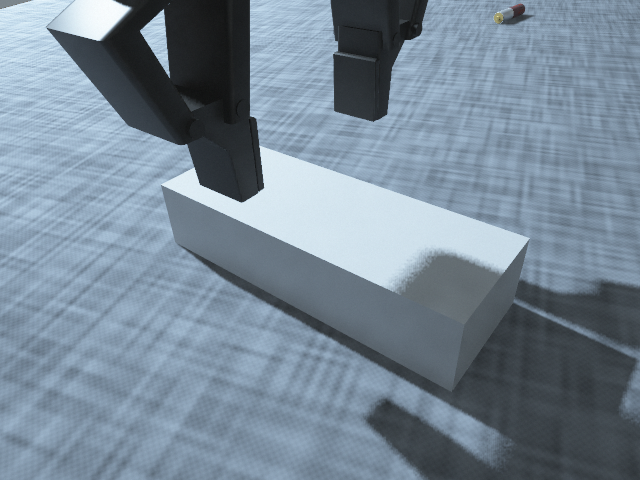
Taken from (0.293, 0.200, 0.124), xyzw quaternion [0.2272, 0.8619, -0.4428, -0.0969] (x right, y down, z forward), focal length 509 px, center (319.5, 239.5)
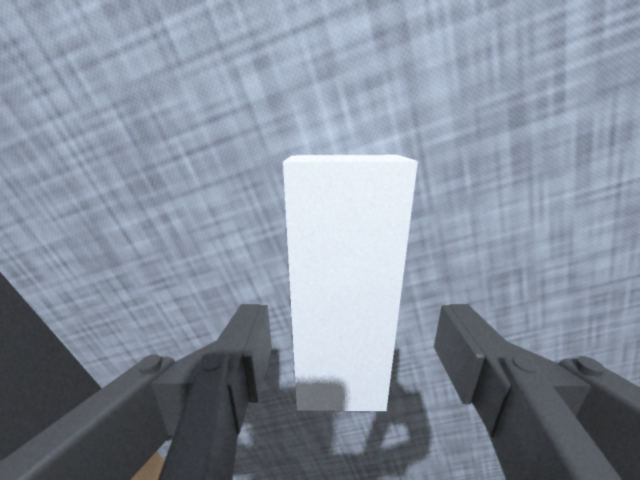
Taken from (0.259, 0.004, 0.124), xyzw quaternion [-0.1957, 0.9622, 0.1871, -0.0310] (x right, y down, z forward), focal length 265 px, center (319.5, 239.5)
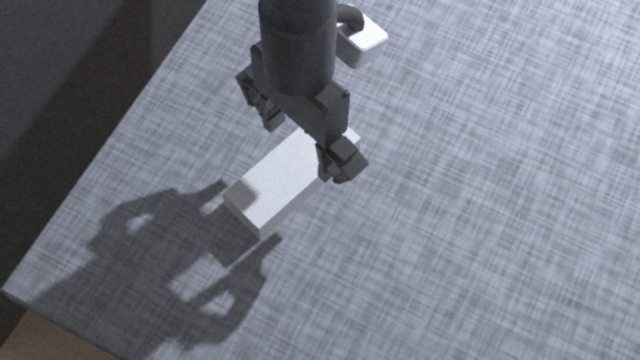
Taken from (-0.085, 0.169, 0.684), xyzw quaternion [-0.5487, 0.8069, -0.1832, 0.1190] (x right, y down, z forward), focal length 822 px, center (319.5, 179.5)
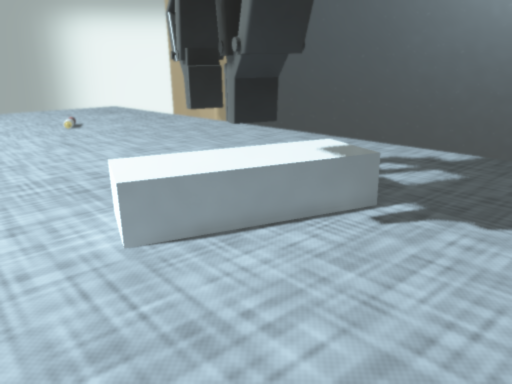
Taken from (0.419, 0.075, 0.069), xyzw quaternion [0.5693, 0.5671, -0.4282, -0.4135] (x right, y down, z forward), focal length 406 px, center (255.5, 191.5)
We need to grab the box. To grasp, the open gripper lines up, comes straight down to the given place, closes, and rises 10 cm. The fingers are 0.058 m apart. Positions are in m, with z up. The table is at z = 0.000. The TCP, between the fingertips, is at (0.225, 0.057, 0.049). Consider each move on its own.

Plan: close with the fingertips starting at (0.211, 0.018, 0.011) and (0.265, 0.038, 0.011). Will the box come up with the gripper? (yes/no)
yes

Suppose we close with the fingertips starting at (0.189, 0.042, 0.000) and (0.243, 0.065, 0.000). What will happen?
A finger hits the box on the way in.

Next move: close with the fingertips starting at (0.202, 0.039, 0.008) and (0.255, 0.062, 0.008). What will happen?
It's held firmly, and lifts cleanly.

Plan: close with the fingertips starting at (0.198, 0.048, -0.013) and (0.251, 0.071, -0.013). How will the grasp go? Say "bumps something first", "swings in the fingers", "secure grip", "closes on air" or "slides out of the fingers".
bumps something first

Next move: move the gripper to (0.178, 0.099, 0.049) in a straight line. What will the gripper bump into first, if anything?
Nothing

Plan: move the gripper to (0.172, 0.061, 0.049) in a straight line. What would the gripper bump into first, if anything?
Nothing

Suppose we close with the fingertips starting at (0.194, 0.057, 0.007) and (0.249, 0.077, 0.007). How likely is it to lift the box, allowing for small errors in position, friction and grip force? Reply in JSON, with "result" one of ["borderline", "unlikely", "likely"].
{"result": "likely"}

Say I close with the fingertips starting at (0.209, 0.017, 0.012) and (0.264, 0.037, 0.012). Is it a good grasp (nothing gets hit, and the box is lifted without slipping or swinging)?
Yes.

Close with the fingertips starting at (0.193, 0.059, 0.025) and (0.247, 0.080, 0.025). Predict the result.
It's held firmly, and lifts cleanly.

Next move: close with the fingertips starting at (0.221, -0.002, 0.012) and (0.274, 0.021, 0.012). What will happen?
It's held firmly, and lifts cleanly.
